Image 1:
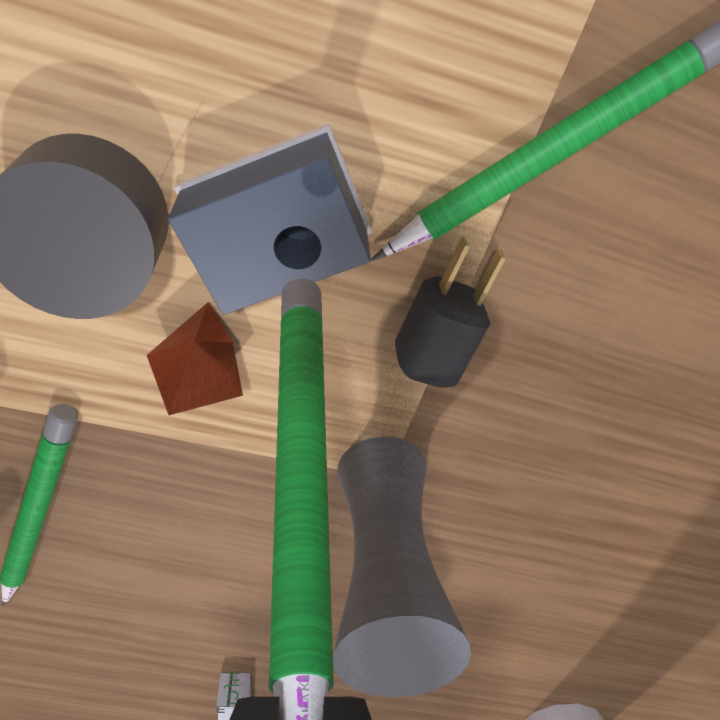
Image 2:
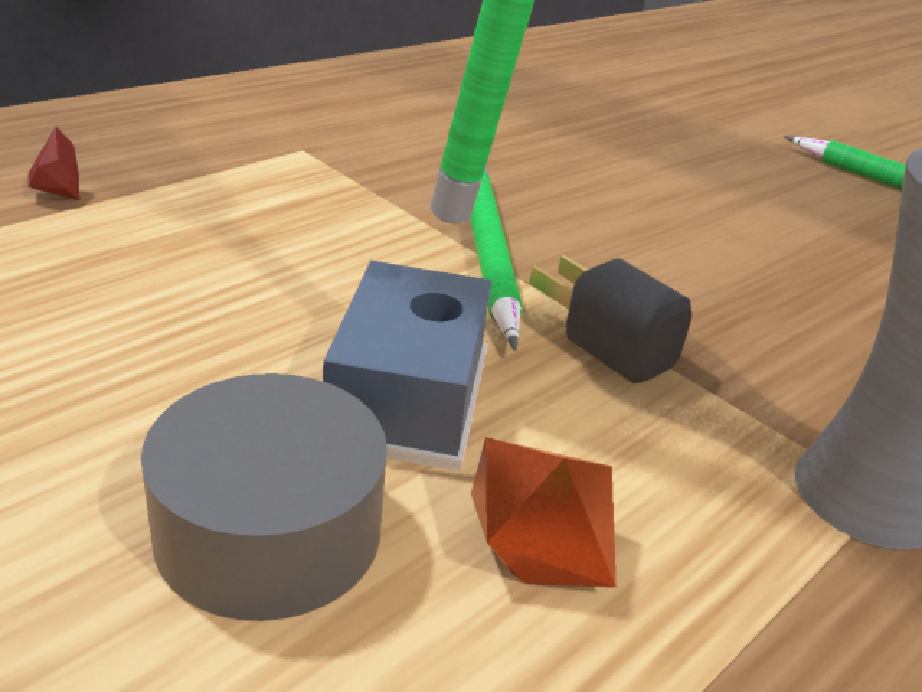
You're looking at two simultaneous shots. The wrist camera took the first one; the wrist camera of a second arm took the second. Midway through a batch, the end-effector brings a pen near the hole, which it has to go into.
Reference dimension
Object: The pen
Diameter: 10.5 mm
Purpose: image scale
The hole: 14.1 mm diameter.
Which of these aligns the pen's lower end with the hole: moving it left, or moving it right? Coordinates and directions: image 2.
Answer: Left
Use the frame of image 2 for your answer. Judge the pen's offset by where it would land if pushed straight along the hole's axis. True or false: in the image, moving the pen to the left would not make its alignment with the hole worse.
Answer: True
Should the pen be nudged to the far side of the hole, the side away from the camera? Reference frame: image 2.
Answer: No
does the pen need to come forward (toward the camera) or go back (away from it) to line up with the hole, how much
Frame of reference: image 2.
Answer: forward, 1.5 mm
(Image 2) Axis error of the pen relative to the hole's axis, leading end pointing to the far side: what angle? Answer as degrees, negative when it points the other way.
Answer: 3
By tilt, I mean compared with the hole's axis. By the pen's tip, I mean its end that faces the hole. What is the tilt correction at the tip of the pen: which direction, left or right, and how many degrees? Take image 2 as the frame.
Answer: Right, 8°
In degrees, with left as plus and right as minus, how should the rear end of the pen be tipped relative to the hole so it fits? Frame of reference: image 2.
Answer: +8°
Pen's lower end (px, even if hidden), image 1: (301, 292)
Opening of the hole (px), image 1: (297, 248)
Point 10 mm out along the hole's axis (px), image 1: (296, 263)
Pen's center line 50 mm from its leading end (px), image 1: (301, 435)
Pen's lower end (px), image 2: (449, 214)
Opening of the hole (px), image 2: (436, 307)
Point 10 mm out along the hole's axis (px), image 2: (439, 274)
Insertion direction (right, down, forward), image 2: [-0.10, 0.81, 0.57]
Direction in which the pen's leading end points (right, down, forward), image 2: [-0.24, 0.76, 0.61]
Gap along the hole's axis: 26.5 mm
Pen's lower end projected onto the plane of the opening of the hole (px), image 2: (440, 304)
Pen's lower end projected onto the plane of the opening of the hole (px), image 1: (303, 248)
